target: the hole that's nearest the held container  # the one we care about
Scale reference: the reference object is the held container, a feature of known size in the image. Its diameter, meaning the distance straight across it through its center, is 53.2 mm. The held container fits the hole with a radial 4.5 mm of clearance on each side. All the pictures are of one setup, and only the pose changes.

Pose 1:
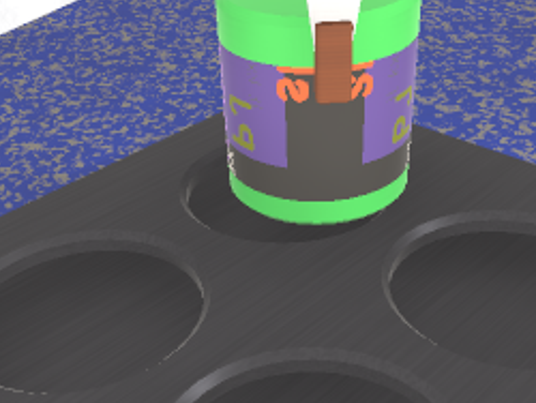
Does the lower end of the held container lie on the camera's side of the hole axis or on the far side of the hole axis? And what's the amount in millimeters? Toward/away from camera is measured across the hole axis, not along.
Camera's side, 0.7 mm
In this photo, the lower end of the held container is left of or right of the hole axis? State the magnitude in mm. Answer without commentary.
Right, 9.4 mm
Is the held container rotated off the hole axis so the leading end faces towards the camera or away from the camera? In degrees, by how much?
0°
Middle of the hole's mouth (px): (286, 182)
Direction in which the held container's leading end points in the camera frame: [0.05, 0.78, 0.63]

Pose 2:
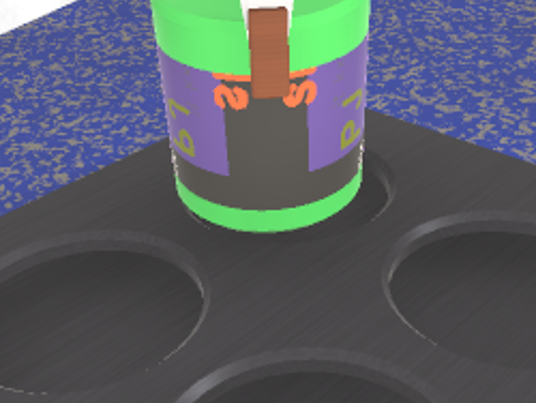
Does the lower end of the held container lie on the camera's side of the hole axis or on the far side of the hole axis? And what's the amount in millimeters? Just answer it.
Camera's side, 10.7 mm
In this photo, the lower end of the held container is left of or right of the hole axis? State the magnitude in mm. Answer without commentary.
Left, 5.4 mm
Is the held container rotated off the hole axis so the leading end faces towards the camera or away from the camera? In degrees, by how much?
Away, 4°
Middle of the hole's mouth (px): (286, 182)
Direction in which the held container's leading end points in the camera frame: [0.05, 0.73, 0.68]

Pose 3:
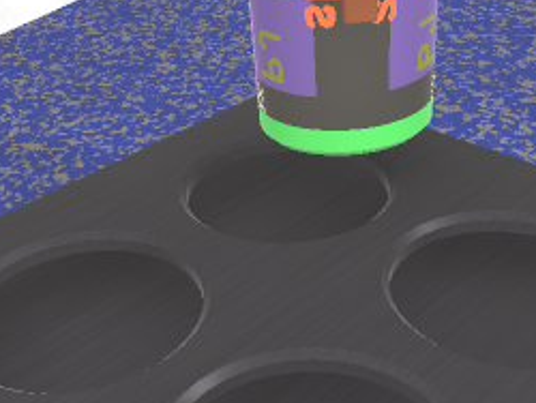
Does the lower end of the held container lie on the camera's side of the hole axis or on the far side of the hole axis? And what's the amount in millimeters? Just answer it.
Far side, 18.8 mm
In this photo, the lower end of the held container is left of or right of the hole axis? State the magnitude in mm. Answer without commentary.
Right, 18.0 mm
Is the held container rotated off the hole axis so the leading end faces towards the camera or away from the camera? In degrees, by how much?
Towards, 1°
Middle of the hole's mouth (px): (286, 182)
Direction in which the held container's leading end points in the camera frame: [0.09, 0.79, 0.61]

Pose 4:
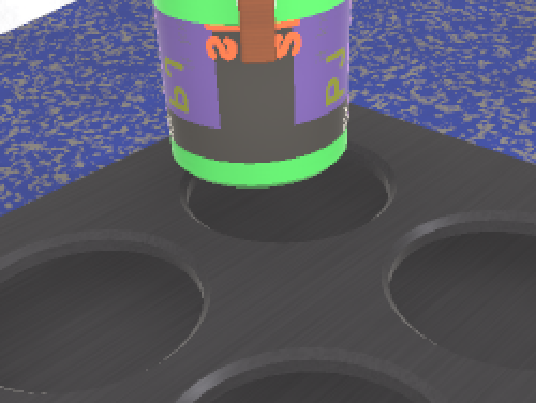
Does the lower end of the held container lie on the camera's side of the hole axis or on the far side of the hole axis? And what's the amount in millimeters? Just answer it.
Far side, 6.9 mm
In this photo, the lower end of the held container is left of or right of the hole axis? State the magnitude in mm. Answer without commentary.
Left, 7.9 mm
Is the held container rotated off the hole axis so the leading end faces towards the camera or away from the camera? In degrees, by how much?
Towards, 1°
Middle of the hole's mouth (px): (286, 182)
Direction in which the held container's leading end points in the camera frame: [0.05, 0.79, 0.62]

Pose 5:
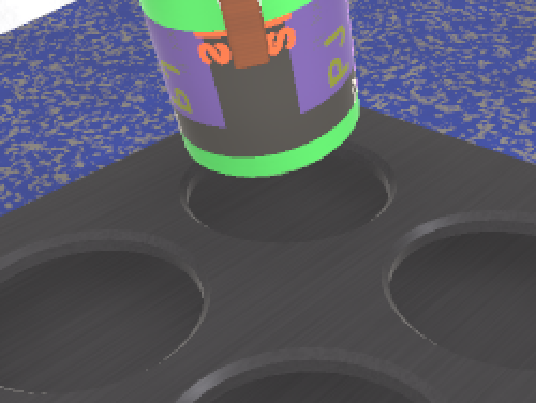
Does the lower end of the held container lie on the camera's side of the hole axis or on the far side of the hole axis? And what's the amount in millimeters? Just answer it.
Far side, 7.2 mm
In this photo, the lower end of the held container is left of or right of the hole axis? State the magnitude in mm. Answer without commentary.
Left, 4.1 mm
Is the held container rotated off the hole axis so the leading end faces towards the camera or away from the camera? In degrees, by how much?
Away, 9°
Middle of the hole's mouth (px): (286, 182)
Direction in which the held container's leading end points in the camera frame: [0.19, 0.65, 0.73]

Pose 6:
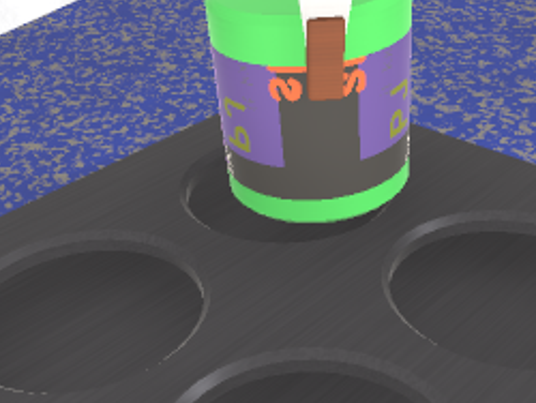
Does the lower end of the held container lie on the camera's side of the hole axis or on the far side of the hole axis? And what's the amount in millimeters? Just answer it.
Camera's side, 1.8 mm
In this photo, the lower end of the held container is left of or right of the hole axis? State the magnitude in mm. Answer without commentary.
Right, 9.6 mm
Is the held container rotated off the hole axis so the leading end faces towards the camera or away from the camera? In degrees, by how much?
Away, 1°
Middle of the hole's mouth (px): (286, 182)
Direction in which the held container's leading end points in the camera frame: [0.10, 0.77, 0.63]

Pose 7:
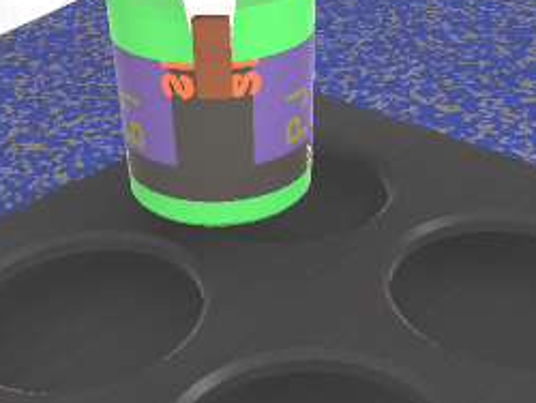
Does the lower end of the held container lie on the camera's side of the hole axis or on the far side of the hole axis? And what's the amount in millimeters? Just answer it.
Camera's side, 4.9 mm
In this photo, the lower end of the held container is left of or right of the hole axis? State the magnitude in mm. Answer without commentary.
Left, 19.7 mm
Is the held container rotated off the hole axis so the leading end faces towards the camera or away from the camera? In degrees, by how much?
Towards, 1°
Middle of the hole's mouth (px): (286, 182)
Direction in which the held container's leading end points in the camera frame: [0.02, 0.79, 0.62]

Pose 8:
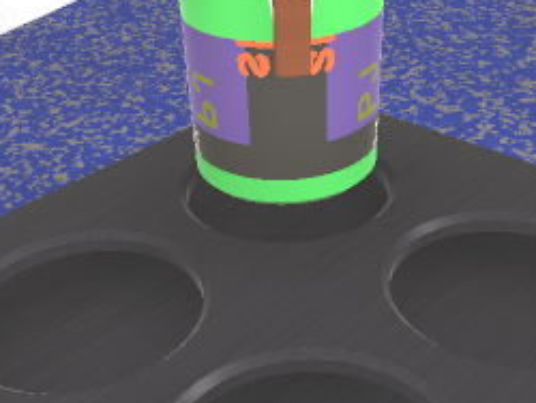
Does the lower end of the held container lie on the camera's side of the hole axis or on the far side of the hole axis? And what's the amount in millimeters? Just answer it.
0.0 mm
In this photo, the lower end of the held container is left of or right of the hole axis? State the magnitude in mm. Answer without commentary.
0.0 mm
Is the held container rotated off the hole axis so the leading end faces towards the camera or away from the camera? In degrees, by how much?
0°
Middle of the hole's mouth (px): (286, 182)
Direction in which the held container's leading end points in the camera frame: [0.05, 0.78, 0.63]
